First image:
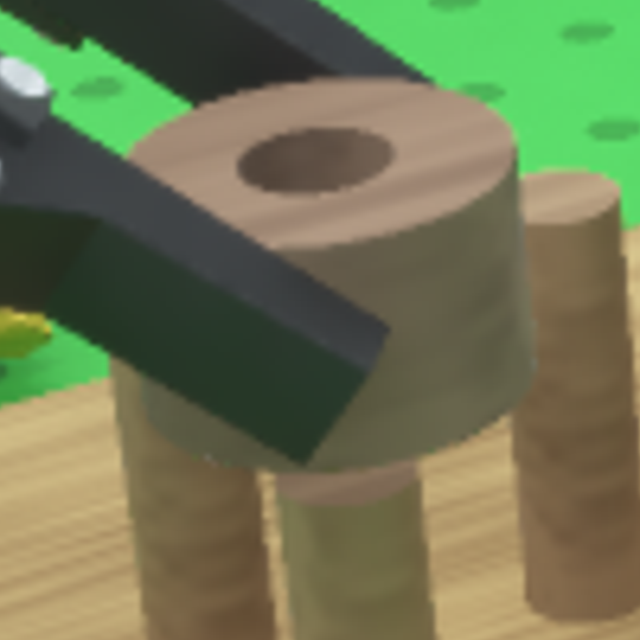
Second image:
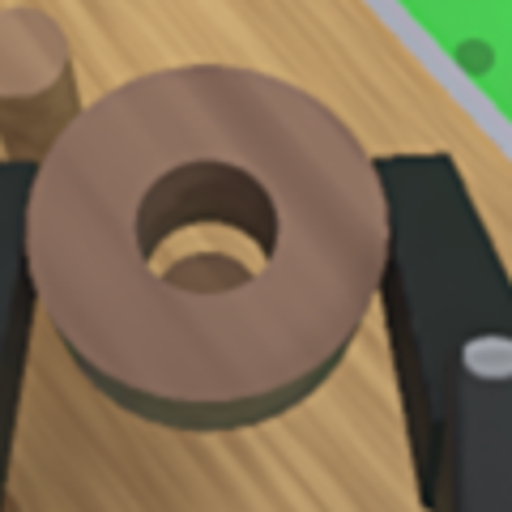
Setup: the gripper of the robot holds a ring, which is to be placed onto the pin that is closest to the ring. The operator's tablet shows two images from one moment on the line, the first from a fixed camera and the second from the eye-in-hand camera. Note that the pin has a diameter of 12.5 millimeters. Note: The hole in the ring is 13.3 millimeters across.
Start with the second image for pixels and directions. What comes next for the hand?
It's lined up and straight, so guide it straight on.
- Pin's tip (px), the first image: [346, 471]
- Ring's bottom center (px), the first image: [339, 382]
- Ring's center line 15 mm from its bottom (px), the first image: [322, 221]
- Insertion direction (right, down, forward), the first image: [0.08, 0.88, 0.46]
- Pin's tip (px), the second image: [208, 303]
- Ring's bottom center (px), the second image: [207, 281]
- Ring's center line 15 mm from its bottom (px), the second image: [207, 242]
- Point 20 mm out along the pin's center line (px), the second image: [207, 255]
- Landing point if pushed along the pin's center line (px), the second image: [208, 300]
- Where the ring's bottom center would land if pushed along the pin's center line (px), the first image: [349, 472]
